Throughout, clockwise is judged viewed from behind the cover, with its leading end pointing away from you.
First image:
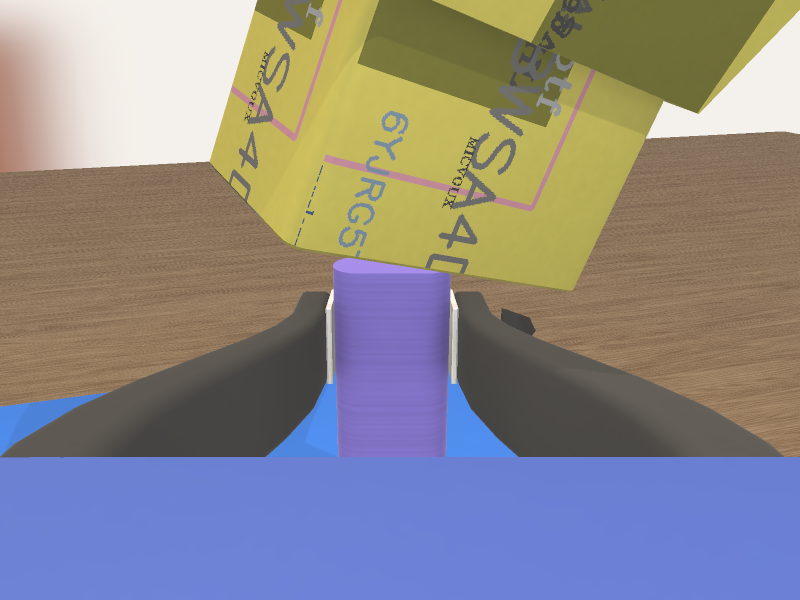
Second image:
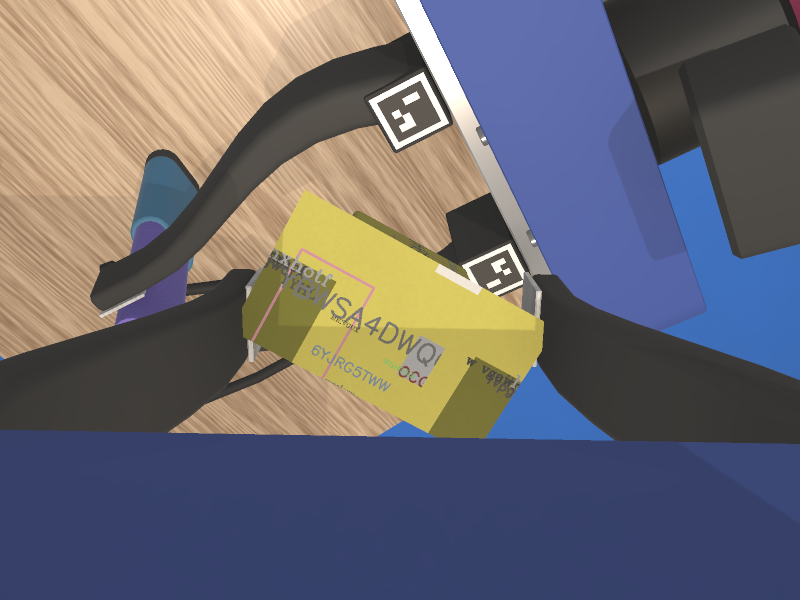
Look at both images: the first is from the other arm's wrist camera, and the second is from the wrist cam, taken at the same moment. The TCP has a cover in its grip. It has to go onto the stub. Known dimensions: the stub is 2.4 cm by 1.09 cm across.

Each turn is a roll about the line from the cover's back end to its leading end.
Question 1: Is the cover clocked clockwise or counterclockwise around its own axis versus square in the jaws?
clockwise
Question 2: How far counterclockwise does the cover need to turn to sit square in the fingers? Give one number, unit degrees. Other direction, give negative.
28
